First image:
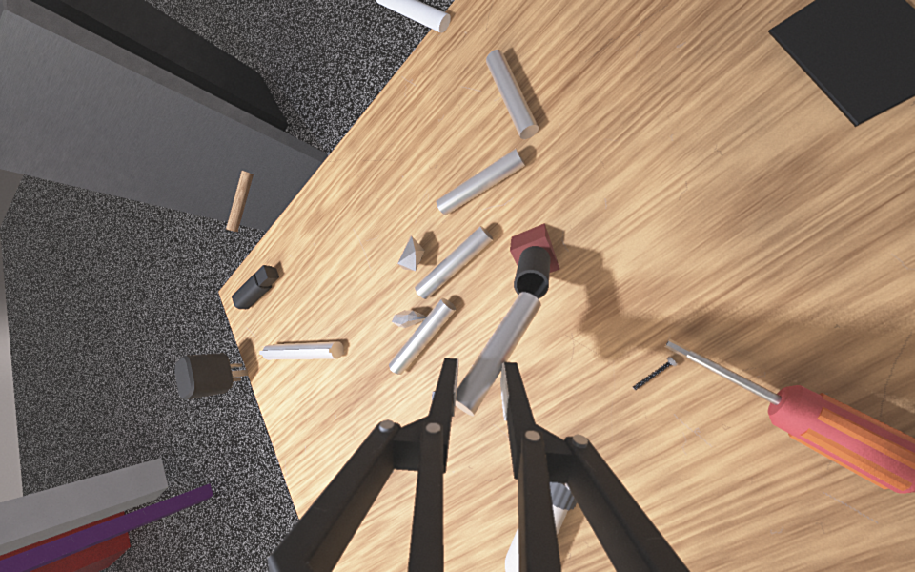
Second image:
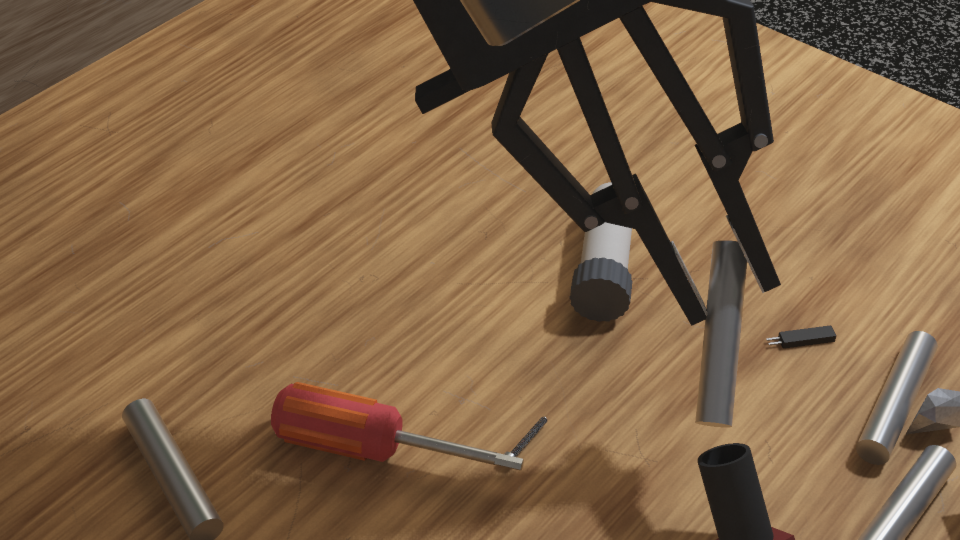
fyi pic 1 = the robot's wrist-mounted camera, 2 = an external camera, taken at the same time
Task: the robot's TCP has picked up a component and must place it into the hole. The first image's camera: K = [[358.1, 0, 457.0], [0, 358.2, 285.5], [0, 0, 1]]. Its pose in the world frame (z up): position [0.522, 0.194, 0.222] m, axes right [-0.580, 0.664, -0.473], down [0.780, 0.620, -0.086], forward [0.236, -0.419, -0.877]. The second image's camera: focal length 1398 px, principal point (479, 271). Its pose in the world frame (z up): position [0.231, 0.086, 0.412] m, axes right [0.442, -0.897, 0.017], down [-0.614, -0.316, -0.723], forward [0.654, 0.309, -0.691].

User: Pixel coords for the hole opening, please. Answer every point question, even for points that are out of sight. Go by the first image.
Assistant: (531, 285)
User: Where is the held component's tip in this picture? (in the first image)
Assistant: (530, 300)
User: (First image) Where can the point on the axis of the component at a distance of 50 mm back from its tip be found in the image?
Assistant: (478, 380)
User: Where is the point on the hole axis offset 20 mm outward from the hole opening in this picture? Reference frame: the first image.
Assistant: (528, 304)
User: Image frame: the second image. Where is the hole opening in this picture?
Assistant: (723, 454)
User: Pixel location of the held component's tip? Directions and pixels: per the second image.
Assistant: (713, 424)
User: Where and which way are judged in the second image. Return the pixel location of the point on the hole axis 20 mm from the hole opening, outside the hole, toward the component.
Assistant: (709, 401)
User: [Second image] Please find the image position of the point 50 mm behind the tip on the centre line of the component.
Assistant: (727, 283)
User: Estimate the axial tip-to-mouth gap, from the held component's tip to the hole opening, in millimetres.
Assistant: 10 mm
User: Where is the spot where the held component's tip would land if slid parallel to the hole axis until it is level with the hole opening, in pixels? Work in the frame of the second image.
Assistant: (721, 451)
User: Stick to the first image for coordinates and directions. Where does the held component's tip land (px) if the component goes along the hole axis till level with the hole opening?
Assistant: (531, 290)
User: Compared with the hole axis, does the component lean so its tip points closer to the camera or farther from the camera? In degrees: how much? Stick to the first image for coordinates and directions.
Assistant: closer, 28 deg
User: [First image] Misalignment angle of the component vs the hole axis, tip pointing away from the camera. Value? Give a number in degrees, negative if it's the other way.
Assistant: -28
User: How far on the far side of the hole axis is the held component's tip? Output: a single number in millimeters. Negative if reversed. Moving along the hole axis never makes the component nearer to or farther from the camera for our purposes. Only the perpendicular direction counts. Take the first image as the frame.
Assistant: 3
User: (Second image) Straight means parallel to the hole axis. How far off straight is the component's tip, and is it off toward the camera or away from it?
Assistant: 28°, toward the camera
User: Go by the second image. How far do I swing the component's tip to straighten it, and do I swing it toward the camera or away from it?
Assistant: 28°, away from the camera
